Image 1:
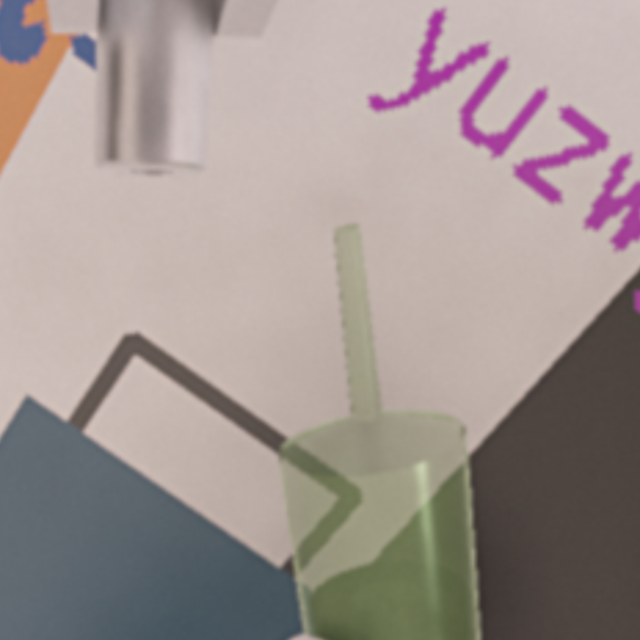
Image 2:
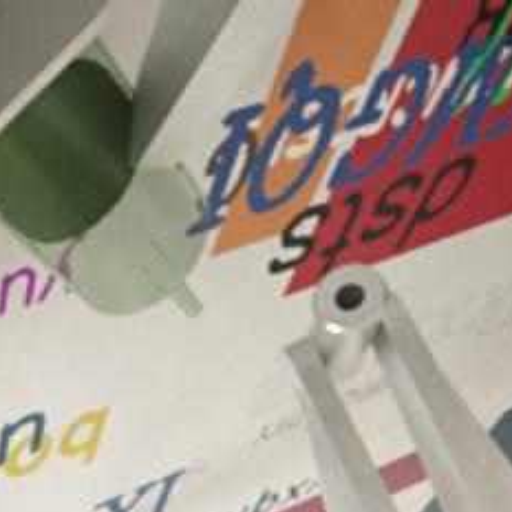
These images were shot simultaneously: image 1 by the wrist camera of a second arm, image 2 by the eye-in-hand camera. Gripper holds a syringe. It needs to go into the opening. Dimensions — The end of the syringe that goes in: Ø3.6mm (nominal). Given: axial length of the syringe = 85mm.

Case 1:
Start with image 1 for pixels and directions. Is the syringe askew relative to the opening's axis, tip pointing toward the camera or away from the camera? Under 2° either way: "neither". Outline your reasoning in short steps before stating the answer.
If it were straight, the syringe would be seen about 86° from end-on
It's seen about 99° from end-on
Its tail end leans 99 - 86 = 13° away from the camera, so its tip points toward the camera
=> toward
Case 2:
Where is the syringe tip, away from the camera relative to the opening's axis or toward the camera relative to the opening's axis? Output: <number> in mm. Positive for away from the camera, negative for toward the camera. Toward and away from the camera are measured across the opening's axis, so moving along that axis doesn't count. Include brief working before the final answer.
Image 1: tip at (346, 227), opening at (150, 171)
Image 2: tip at (195, 309), opening at (349, 297)
Let g be the gap along the axis, d the offset away from image 1's camera, and s the offset to the right in image 1
s ≈ 20.2 mm
In image 1 it looks 5.1 mm out along the axis: 0.99 g + 0.11 d - 0.01 s = 5.1
In image 2 it looks -23.0 mm across the axis (right is positive): -0.75 d - 0.66 s = -23.0
Solving: g = 3.9 mm, d = 12.9 mm
=> 12.9
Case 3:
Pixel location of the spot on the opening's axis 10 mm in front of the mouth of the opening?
(146, 278)
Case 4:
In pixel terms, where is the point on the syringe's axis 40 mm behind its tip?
(382, 559)
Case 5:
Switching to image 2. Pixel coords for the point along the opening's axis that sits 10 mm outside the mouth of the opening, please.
(357, 269)
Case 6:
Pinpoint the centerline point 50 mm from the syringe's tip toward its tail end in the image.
(51, 145)
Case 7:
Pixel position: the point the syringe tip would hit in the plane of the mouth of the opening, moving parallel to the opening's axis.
(196, 318)
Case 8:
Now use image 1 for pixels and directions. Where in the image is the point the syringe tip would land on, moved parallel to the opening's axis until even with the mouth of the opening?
(349, 188)
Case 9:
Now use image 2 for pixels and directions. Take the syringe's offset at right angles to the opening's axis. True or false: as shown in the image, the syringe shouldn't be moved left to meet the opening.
True
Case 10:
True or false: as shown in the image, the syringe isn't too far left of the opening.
False
